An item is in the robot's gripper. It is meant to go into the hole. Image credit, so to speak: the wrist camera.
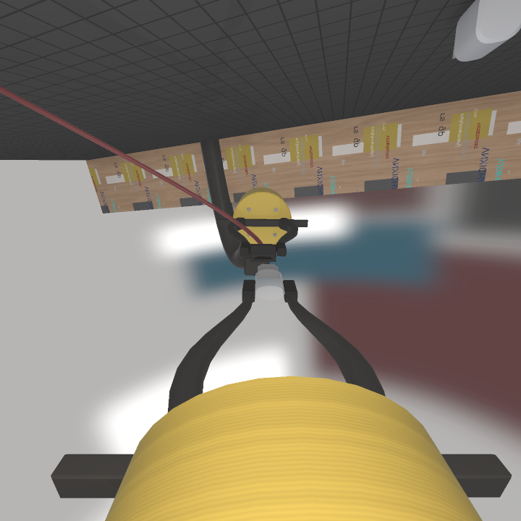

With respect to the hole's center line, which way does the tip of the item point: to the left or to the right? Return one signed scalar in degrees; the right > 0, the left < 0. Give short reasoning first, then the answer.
Tip at [267, 265]
30 mm back along its center line: [269, 281]
If it were straight, that would be at [269, 281]
The difference has a component of 0.0 px to the right
At about 1.46 px/mm, that's 0.0 / 1.46 = 0.0 mm
Its rear end leans asin(0.0 / 30) = 0° that way
Answer: 0
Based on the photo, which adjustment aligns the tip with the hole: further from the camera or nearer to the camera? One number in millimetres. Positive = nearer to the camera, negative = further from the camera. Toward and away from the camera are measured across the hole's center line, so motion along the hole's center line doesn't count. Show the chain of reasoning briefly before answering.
Tip at [267, 265], hole at [263, 258]
Gap along the axis ≈ 13.2 mm
Pushed straight in, it lands at [267, 259]
Its miss has a component of 1.5 px further from the camera
Scale that way ≈ 1.13 px/mm
Offset = 1.5 / 1.13 = 1.3 mm
Answer: 1.3
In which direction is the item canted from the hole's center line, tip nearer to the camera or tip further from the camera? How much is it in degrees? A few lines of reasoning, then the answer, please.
If it were straight, the item would be seen about 21° from end-on
It's seen about 21° from end-on
Its rear end leans 21 - 21 = 0°
Answer: 0°
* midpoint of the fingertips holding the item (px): [268, 284]
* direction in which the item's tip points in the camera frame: [-0.01, -0.37, 0.93]
